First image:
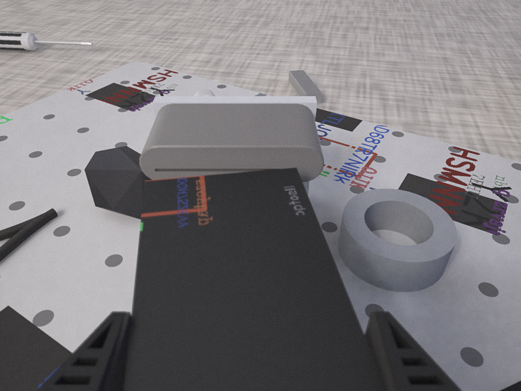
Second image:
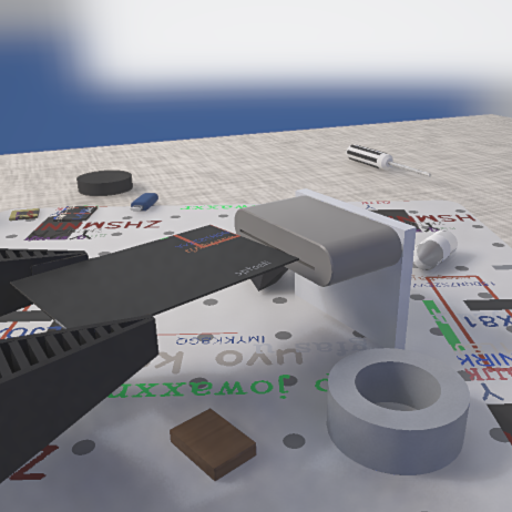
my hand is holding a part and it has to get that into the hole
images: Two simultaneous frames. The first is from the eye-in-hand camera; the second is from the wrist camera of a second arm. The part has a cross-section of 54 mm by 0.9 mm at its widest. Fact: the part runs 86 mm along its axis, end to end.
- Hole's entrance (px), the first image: (225, 170)
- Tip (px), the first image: (222, 174)
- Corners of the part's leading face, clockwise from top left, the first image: (148, 179), (292, 167), (292, 169), (149, 182)
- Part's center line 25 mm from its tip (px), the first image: (229, 220)
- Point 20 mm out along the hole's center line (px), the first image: (222, 202)
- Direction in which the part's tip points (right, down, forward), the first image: [-0.15, -0.61, 0.78]
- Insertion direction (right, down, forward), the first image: [0.00, -0.61, 0.79]
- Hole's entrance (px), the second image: (274, 247)
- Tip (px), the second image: (251, 240)
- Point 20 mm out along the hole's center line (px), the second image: (232, 258)
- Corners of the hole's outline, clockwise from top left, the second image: (241, 229), (312, 266), (312, 269), (241, 232)
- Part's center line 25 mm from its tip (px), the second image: (201, 257)
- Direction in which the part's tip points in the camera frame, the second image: [0.73, -0.28, 0.62]
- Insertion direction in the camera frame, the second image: [0.83, -0.23, 0.51]
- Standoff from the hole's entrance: 10.7 mm
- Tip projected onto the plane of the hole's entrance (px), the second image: (273, 235)
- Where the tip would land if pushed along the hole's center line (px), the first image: (224, 158)
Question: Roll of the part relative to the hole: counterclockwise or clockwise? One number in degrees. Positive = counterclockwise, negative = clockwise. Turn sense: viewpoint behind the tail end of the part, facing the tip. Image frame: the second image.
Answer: 0
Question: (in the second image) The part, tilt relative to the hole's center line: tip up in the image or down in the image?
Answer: Up
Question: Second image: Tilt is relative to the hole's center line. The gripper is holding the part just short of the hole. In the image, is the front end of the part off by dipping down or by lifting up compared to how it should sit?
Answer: up
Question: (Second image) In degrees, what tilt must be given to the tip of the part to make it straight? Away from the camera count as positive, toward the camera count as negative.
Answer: -8°
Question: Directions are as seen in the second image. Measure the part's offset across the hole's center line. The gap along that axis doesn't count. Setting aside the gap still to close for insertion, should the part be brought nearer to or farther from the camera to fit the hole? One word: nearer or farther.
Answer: farther
